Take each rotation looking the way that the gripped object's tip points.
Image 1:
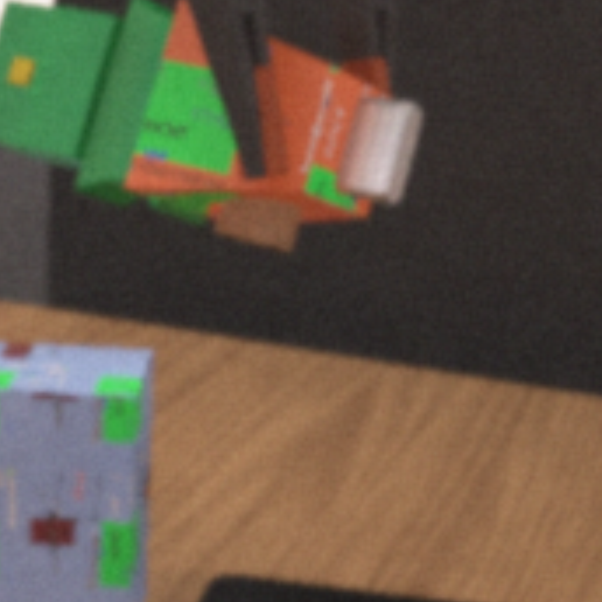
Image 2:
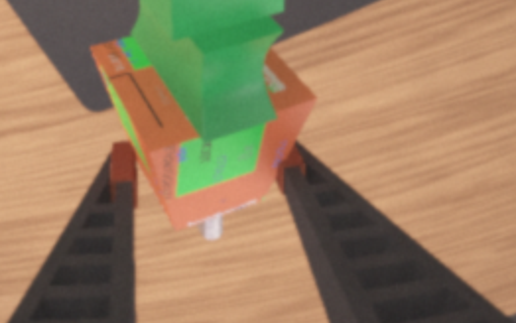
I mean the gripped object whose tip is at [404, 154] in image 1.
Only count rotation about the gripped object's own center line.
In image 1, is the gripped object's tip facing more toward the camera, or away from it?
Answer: Toward
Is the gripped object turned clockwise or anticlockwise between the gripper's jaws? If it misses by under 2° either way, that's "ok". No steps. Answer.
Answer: Anticlockwise
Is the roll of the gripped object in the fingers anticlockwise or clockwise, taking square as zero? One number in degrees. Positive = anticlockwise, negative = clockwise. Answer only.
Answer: 19
